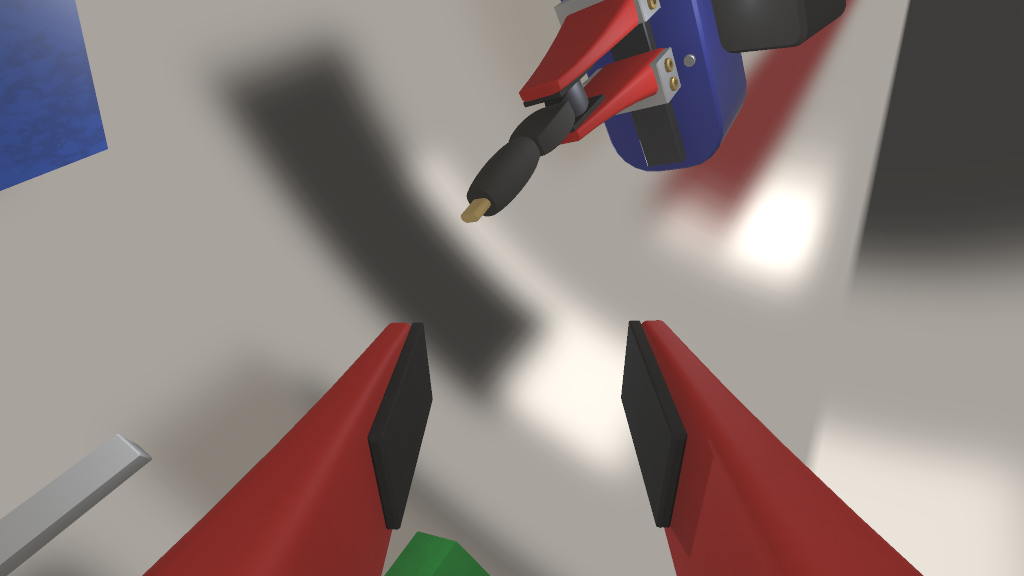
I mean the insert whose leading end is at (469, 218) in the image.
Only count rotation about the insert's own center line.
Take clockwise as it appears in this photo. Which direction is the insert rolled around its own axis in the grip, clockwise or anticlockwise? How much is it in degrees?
1 deg anticlockwise
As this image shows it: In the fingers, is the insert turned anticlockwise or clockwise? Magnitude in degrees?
1 deg anticlockwise
